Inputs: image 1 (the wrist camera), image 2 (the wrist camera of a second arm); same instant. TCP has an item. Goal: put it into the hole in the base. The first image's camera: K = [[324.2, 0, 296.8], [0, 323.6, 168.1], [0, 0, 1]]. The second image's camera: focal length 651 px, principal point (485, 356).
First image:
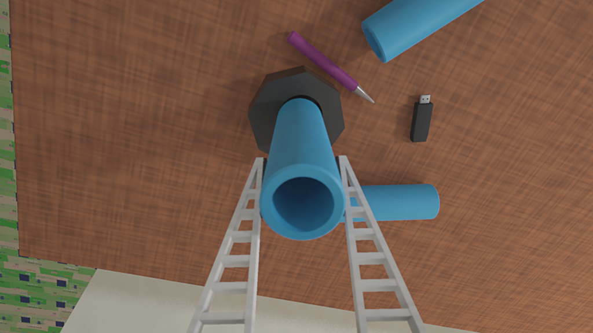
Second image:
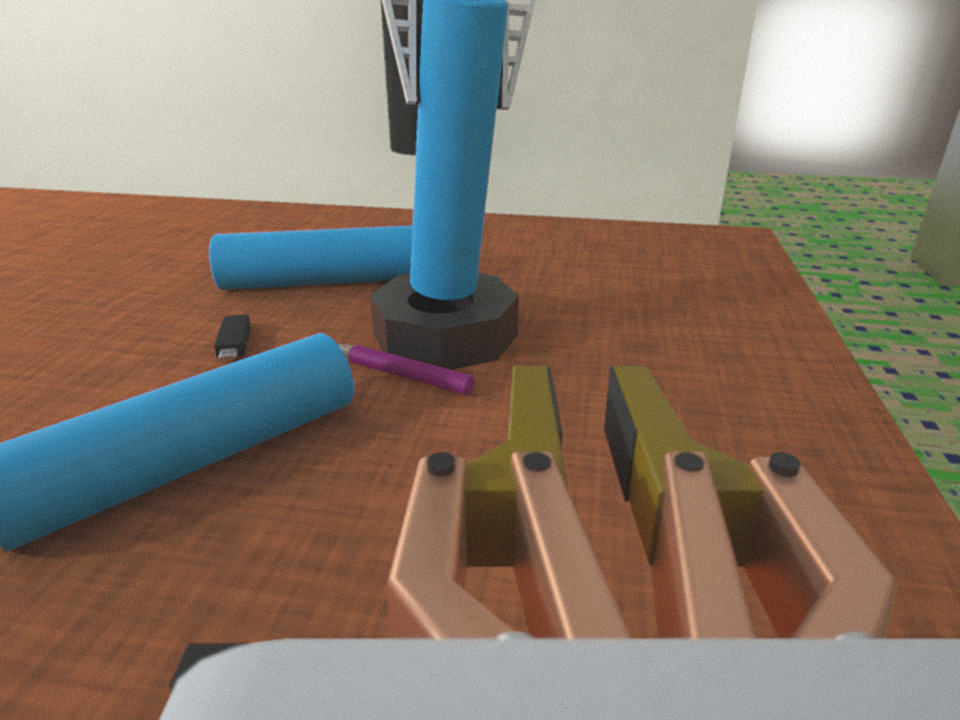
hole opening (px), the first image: (300, 116)
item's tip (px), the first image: (299, 120)
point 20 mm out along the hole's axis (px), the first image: (303, 126)
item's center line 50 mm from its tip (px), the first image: (300, 142)
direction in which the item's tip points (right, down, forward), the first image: [0.00, -0.39, 0.92]
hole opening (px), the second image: (440, 299)
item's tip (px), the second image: (443, 282)
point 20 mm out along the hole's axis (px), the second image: (439, 261)
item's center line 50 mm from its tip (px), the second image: (451, 184)
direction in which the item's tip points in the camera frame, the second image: [-0.11, 0.82, 0.57]
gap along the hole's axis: 8.7 mm
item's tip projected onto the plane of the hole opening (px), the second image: (444, 299)
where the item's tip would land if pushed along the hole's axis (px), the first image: (298, 116)
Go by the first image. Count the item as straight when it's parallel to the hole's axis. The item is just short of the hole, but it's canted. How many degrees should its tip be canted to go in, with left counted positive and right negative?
+3°
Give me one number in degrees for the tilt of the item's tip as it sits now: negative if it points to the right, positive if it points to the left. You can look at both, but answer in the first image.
-3°
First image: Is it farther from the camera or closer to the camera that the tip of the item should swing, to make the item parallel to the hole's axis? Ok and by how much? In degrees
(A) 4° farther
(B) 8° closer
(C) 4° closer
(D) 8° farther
B
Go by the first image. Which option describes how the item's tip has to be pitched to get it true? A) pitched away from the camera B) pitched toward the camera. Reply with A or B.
B
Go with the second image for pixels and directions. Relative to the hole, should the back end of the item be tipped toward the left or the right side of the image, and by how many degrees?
Toward the left side, 6 degrees
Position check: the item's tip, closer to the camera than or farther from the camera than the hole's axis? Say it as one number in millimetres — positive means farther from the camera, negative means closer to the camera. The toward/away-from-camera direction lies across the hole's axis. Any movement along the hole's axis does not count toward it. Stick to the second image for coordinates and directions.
0.3
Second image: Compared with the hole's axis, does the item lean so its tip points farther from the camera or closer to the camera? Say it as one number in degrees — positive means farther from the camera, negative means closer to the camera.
6
